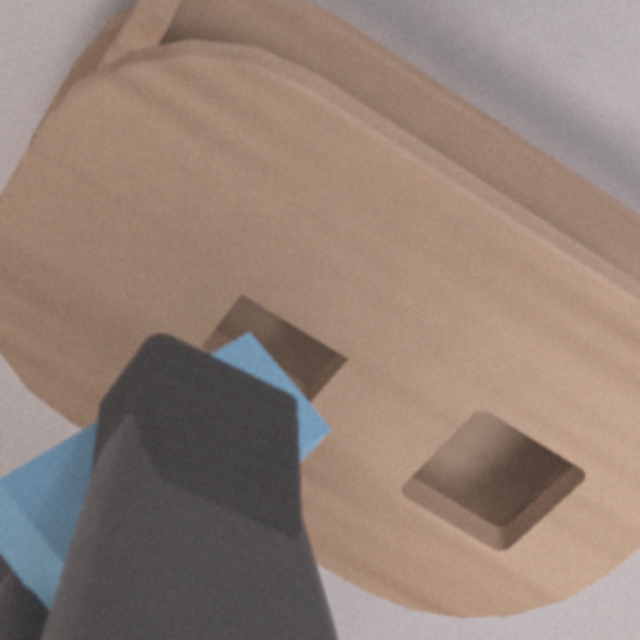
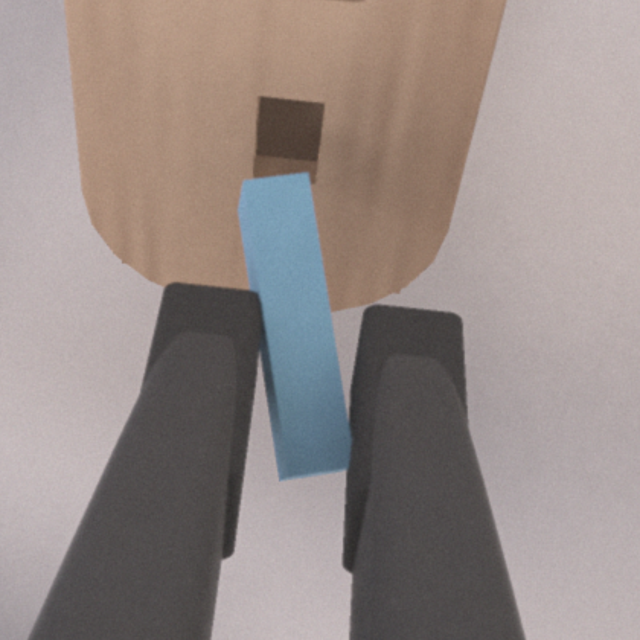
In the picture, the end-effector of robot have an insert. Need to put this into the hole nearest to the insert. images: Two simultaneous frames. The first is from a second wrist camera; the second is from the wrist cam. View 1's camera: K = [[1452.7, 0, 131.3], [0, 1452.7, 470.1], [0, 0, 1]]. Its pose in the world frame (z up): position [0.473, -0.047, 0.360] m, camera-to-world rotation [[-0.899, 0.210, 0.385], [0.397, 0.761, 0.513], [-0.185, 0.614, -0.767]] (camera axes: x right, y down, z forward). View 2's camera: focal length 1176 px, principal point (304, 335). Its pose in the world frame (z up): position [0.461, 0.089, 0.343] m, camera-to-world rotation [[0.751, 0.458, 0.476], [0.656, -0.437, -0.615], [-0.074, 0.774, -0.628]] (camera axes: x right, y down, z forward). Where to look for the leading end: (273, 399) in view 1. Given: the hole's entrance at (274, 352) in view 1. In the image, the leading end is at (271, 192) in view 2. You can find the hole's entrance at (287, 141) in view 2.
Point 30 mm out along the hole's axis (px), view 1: (231, 568)
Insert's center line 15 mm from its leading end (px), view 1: (156, 474)
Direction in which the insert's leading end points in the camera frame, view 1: [0.70, -0.44, 0.57]
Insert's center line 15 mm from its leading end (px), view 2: (293, 334)
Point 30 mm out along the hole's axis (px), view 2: (260, 361)
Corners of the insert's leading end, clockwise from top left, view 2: (243, 180), (308, 172), (297, 202), (237, 210)
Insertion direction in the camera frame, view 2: [0.07, -0.77, 0.63]
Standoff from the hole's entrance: 8.3 mm
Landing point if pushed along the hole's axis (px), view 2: (278, 138)
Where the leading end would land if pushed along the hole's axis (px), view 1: (283, 347)

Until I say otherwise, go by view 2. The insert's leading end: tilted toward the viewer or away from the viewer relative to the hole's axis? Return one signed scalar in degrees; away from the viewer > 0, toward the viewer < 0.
-30

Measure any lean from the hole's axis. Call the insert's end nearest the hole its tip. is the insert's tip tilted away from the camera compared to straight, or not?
no

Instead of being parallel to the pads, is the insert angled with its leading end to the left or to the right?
Left

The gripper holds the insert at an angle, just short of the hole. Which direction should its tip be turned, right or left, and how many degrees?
Right, 16 degrees

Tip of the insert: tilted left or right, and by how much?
Left by 16°

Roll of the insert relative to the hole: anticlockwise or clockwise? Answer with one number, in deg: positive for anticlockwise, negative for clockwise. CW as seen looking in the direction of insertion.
0

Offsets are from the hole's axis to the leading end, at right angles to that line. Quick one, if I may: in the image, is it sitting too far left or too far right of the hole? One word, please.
left

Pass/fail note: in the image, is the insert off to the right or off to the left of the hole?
Off to the left

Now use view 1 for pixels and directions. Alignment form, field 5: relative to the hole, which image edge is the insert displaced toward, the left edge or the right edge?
Right edge

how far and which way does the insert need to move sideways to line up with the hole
0.8 mm left
